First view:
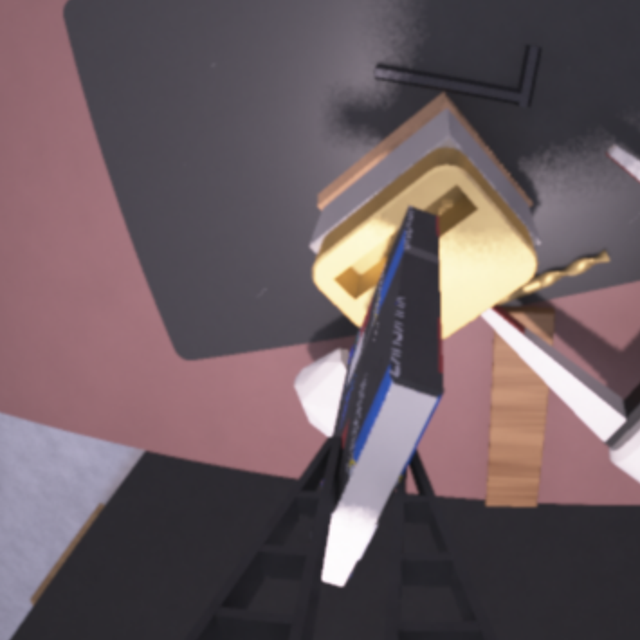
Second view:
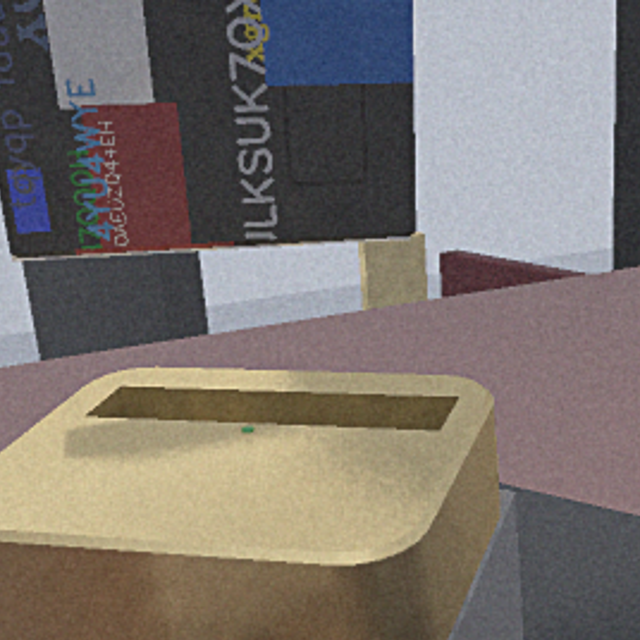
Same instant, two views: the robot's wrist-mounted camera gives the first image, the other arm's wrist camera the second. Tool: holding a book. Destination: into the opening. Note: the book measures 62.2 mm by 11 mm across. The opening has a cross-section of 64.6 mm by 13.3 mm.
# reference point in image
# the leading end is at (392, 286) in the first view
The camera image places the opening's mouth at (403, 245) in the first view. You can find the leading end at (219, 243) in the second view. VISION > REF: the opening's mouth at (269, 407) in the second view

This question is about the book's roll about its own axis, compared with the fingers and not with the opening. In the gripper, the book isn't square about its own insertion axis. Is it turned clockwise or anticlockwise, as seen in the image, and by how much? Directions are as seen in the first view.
clockwise, 20.9°
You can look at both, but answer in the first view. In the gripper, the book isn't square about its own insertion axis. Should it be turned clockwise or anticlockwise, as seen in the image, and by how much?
anticlockwise, 20.9°
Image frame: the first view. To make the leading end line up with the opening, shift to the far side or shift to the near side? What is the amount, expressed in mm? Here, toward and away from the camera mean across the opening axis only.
3 mm to the near side
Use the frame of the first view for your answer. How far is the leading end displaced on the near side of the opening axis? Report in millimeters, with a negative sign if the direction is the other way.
-3
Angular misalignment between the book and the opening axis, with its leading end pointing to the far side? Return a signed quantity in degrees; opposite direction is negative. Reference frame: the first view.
+5.6
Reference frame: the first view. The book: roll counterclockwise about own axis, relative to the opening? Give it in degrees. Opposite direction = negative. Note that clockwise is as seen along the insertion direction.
+28.9
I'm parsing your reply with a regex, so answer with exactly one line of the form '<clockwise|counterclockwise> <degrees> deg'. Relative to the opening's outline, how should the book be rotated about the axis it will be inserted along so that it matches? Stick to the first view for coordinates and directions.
clockwise 28.9 deg
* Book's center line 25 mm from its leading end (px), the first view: (387, 319)
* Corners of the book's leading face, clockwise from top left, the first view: (411, 205), (435, 215), (375, 359), (353, 351)
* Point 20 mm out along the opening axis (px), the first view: (401, 269)
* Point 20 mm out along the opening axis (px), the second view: (249, 294)
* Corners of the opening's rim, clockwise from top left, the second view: (83, 416), (120, 386), (459, 397), (440, 431)
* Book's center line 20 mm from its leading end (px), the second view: (206, 109)
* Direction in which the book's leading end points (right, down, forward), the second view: [0.00, 0.88, 0.47]
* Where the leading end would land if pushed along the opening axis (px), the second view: (250, 405)
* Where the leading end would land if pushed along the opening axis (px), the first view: (395, 250)
